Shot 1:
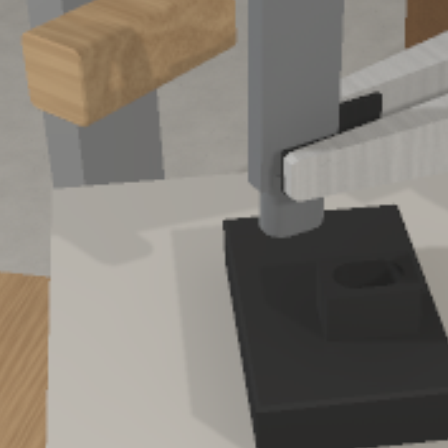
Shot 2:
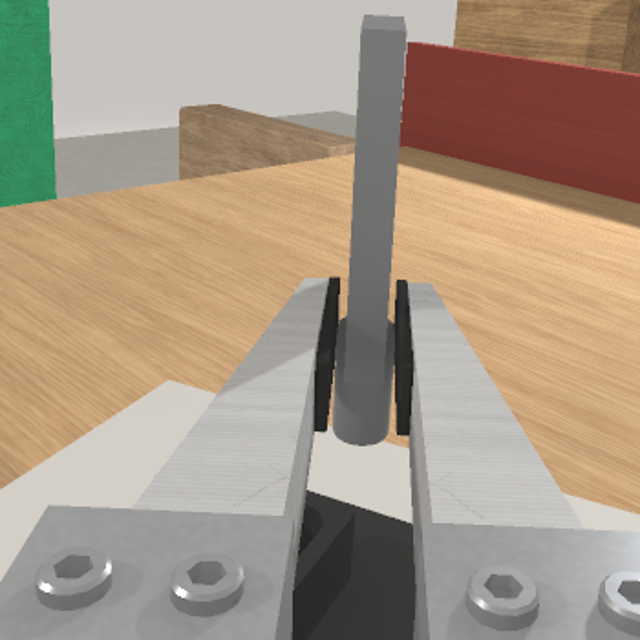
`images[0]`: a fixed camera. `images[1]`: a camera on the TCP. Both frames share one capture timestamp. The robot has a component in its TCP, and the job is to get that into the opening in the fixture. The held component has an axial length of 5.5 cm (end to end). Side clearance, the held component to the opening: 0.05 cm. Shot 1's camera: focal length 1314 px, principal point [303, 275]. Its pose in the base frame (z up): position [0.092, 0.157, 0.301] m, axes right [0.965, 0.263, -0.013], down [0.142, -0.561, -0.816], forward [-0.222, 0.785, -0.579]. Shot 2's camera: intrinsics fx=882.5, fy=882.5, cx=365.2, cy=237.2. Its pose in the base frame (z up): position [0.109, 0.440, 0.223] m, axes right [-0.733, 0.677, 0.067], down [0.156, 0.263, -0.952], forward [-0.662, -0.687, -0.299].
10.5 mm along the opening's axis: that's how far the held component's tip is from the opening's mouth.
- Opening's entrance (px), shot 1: [368, 273]
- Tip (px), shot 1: [291, 223]
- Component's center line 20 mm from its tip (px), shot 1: [293, 132]
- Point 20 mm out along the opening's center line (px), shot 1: [369, 186]
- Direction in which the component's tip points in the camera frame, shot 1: [-0.02, 0.82, 0.57]
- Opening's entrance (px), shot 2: [280, 531]
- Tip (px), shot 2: [361, 421]
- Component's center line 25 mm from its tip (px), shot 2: [370, 254]
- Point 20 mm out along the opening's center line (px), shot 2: [286, 394]
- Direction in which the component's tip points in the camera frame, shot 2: [-0.05, 0.94, 0.33]
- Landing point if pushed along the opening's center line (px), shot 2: [356, 486]
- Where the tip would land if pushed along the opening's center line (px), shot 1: [292, 268]

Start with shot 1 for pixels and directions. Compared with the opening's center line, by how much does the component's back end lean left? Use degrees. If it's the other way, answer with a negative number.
-2.1

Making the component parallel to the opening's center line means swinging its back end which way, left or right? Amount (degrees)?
2.1 deg left

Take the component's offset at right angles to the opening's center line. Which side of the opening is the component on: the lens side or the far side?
the far side

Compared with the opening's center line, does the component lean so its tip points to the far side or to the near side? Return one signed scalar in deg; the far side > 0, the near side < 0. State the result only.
-0.3

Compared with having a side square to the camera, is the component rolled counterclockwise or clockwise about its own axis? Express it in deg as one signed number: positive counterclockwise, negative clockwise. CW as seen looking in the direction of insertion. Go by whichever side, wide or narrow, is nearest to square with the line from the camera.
31.2

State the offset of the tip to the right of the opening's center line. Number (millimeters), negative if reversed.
-15

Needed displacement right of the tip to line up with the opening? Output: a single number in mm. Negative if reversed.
15

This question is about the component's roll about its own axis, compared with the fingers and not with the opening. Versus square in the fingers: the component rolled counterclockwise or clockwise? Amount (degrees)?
0.0 deg

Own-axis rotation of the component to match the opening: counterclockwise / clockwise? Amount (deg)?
22.8 deg clockwise
